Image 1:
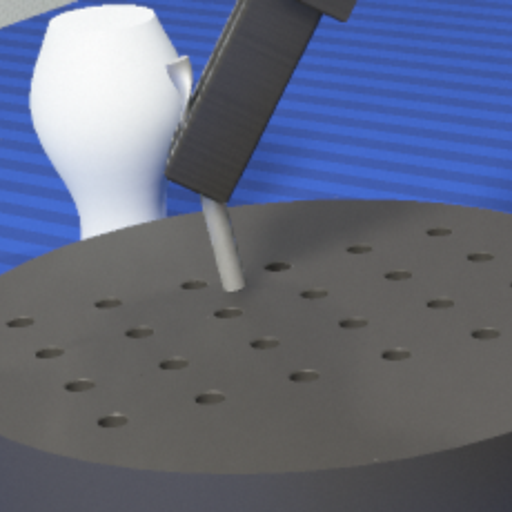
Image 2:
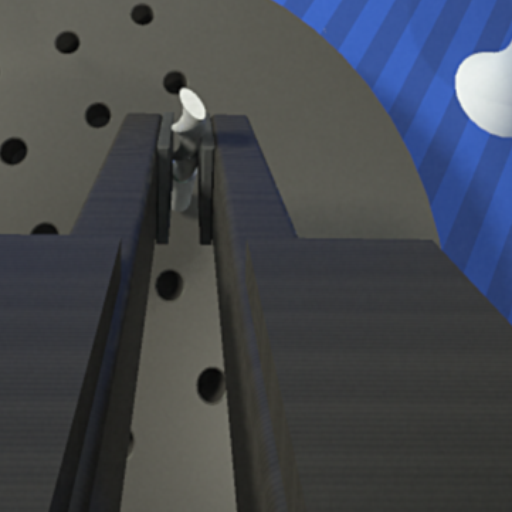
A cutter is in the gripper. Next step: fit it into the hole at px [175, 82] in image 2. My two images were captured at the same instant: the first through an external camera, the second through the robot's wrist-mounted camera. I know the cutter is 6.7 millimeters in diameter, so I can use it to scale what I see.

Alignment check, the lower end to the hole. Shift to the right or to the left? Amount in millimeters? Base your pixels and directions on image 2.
left, 1.2 mm

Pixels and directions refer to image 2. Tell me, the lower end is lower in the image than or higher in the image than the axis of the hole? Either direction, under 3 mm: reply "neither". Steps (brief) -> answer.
Lower end at [178, 200], hole at [175, 82]
Gap along the axis ≈ 2.0 mm
Pushed straight in, it lands at [177, 201]
Its miss has a component of 118.1 px toward the bottom of the picture
Scale that way ≈ 3.28 px/mm
Offset = 118.1 / 3.28 = 36.0 mm
Answer: lower

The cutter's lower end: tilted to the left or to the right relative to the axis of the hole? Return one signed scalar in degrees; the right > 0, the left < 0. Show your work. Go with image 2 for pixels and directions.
Lower end at [178, 200]
50 mm back along its center line: [187, 138]
If it were straight, that would be at [202, 176]
The difference has a component of 15.1 px to the left
At about 4.97 px/mm, that's 15.1 / 4.97 = 3.0 mm
Its tail end leans asin(3.0 / 50) = 3° that way, so its lower end points to the right
Answer: 3

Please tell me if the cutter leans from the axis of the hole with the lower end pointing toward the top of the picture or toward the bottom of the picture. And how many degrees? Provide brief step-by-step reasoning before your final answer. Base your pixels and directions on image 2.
Lower end at [178, 200]
50 mm back along its center line: [187, 138]
If it were straight, that would be at [202, 176]
The difference has a component of 38.4 px toward the top of the picture
At about 5.07 px/mm, that's 38.4 / 5.07 = 7.6 mm
Its tail end leans asin(7.6 / 50) = 9° that way, so its lower end points toward the bottom of the picture
Answer: down, 9 deg
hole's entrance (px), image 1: [108, 302]
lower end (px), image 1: [235, 288]
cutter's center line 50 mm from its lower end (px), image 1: [192, 121]
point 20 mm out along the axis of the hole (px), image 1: [101, 235]
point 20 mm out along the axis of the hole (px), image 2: [182, 60]
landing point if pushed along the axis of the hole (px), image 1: [236, 294]

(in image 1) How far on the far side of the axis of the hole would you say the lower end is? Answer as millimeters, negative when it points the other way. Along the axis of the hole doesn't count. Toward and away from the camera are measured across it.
-3.3

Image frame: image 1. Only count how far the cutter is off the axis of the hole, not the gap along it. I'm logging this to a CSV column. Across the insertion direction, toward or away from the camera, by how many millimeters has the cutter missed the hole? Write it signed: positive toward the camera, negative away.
3.3
